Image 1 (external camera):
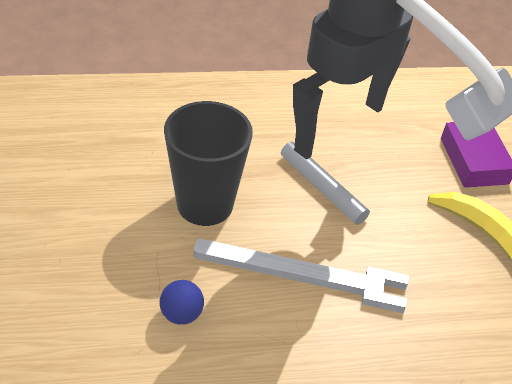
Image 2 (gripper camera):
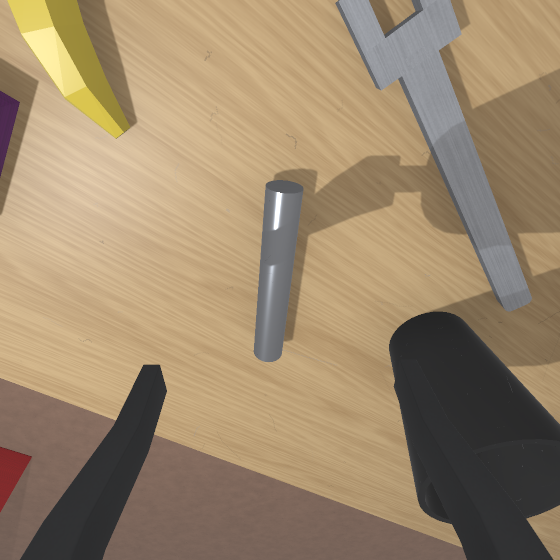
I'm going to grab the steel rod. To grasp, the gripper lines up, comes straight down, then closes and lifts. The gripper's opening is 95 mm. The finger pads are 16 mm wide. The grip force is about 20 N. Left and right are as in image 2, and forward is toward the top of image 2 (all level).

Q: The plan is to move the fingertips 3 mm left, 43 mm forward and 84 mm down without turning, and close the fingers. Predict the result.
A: It's held firmly, and lifts cleanly.

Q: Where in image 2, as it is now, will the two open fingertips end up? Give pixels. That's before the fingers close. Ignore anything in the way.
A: (183, 200) and (361, 197)
